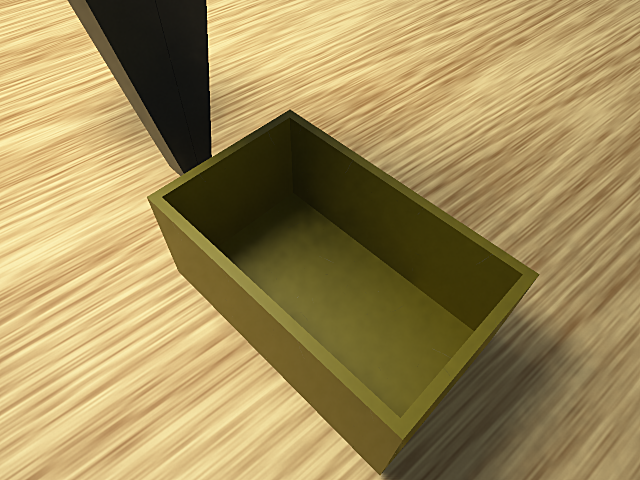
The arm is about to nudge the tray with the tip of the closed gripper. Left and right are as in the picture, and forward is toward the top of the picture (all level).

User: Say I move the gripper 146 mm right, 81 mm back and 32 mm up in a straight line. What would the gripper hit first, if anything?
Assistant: The tray
